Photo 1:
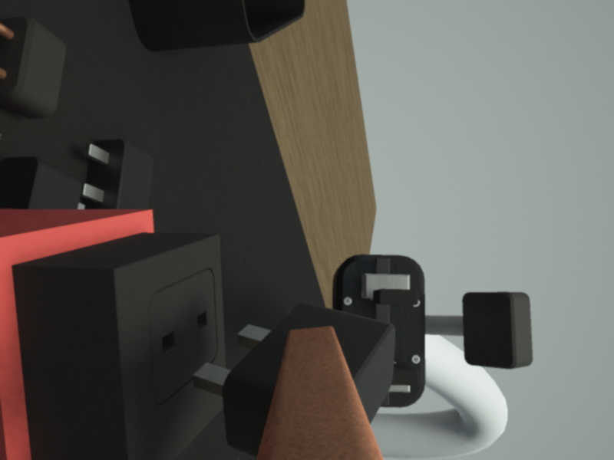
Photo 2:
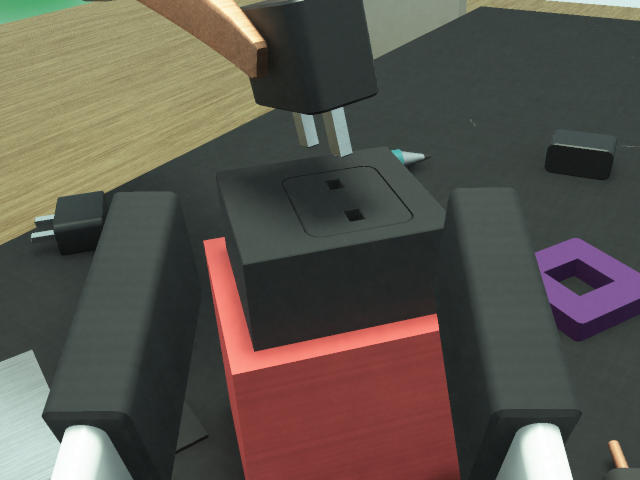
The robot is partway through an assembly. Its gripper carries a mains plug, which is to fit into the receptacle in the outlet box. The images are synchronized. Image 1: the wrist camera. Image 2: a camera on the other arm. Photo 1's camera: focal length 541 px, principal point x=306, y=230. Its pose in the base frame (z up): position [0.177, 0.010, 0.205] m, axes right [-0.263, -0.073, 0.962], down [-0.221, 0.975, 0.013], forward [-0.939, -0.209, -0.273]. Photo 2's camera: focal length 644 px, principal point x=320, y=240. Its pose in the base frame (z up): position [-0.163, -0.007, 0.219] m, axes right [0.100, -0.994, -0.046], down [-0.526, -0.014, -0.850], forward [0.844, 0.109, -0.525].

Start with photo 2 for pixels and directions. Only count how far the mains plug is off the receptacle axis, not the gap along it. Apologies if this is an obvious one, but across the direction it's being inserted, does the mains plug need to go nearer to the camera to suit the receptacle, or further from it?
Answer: nearer

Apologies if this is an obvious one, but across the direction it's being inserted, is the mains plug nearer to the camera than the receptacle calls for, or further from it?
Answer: further

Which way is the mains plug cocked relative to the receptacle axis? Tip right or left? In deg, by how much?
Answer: Right, 9.8 degrees

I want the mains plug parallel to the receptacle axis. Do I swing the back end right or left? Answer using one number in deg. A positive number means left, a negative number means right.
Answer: -9.8

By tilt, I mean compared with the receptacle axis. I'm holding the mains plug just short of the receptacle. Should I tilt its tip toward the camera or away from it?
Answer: Away from the camera.

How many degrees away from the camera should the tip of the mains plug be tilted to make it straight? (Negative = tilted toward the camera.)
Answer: 8.6°

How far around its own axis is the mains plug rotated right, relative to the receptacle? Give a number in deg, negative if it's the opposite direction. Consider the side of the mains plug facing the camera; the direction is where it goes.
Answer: 14.0

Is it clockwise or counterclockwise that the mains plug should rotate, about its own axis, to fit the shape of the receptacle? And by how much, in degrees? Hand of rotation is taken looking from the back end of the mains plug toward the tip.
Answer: Clockwise, 14.0 degrees

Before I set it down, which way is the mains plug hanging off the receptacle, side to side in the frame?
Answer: Left

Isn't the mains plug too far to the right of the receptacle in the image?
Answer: No
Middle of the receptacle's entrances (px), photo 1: x=187, y=330
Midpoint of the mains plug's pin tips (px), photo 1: x=221, y=352
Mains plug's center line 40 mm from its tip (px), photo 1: x=344, y=391
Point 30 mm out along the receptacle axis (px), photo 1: x=276, y=336
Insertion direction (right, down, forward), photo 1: [-0.96, -0.01, 0.27]
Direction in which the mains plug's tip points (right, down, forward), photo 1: [-0.89, -0.16, 0.43]
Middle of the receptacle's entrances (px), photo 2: x=343, y=198
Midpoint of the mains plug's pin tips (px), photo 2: x=325, y=150
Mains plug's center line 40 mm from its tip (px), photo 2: x=296, y=19
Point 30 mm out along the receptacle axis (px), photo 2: x=341, y=108
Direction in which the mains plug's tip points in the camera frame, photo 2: [0.21, 0.90, 0.38]
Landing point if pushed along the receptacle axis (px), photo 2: x=327, y=191
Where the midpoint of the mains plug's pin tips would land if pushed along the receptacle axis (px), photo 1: x=177, y=349
